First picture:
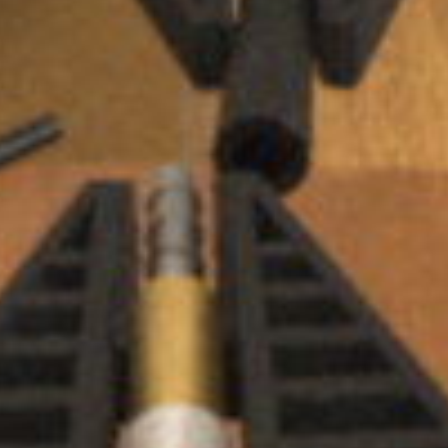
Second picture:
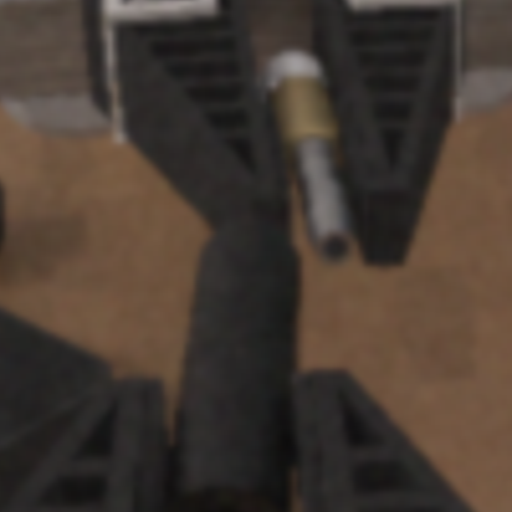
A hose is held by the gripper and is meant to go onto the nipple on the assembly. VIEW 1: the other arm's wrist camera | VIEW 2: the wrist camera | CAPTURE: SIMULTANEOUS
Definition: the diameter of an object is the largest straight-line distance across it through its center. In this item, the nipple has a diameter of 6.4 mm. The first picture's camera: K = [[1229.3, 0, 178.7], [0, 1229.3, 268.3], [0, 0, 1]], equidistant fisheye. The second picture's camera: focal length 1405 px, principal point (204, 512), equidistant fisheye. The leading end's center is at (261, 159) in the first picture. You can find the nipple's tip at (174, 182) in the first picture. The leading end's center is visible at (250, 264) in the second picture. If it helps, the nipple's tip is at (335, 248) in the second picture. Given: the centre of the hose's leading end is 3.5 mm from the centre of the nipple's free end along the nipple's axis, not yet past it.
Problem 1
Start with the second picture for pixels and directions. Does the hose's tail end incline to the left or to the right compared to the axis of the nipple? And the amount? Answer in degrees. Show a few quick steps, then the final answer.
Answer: Leading end at (250, 264)
30 mm back along its center line: (235, 421)
If it were straight, that would be at (272, 418)
The difference has a component of 36.2 px to the left
At about 10.24 px/mm, that's 36.2 / 10.24 = 3.5 mm
Its tail end leans asin(3.5 / 30) = 7° that way, so its leading end points to the right
=> Left, 7°
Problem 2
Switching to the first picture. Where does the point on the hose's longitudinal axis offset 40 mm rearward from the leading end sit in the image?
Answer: (275, 23)
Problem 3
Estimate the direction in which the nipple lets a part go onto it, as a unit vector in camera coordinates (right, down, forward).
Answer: [0.01, 0.58, -0.82]
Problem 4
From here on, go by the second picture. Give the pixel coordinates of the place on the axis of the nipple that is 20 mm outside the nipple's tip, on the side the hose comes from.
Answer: (358, 340)
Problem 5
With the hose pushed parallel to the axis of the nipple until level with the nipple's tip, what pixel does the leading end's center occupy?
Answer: (247, 249)
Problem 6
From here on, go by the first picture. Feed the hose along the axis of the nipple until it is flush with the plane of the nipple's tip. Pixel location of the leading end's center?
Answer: (263, 174)
